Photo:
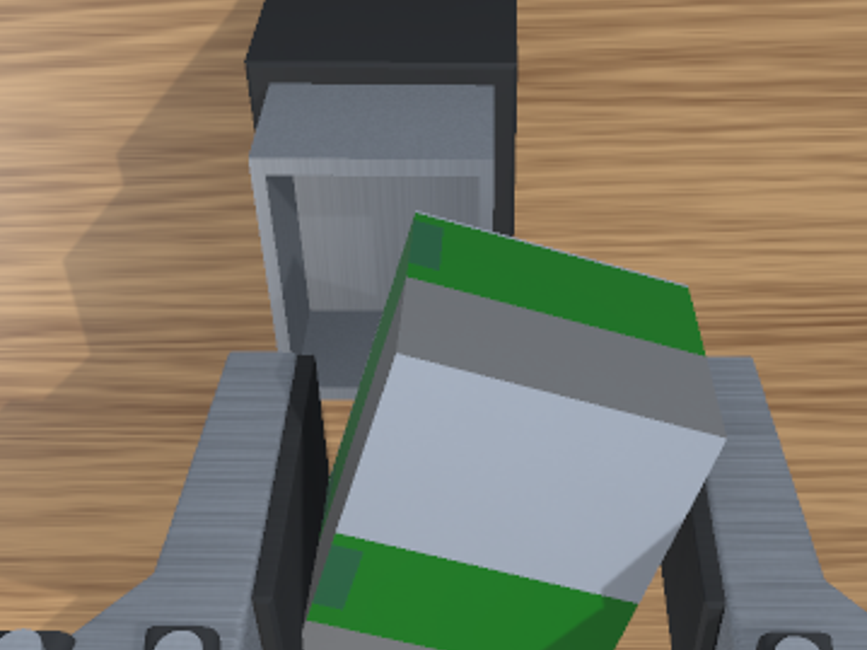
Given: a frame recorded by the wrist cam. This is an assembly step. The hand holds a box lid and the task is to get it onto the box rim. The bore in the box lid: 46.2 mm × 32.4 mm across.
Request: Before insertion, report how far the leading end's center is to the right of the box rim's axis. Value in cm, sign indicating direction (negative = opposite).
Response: 1.63
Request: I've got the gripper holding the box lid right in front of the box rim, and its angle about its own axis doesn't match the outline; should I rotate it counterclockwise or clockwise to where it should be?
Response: Rotate it 17.0° counterclockwise.
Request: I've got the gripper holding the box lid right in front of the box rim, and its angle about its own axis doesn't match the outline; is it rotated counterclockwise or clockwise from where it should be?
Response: It's rotated 17.0° clockwise from where it should be.
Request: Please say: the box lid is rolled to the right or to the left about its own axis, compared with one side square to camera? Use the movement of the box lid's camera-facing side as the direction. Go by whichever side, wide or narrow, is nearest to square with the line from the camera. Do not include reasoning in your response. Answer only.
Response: Right
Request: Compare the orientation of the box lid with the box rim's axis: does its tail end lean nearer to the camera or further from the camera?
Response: Nearer
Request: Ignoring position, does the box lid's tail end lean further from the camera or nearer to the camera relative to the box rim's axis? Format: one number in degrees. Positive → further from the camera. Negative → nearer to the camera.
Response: -9.2
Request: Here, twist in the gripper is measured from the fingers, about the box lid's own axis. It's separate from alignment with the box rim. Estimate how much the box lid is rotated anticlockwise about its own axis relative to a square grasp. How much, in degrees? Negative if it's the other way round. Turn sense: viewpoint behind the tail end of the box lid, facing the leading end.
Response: -17.0
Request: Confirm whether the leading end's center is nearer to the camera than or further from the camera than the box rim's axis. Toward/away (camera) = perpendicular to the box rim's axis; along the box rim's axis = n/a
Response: Further
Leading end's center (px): (494,398)
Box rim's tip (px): (380,290)
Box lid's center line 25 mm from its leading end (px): (492,536)
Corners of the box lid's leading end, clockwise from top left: (415,209), (687,284), (559,556), (322,499)
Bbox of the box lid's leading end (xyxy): [322, 209, 687, 556]
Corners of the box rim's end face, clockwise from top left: (248,158), (493,159), (491,401), (285,399)
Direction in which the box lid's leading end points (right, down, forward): [0.01, -0.49, 0.87]
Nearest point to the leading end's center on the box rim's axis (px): (371,362)
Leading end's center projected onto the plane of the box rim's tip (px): (494,326)
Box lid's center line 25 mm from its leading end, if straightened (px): (493,560)
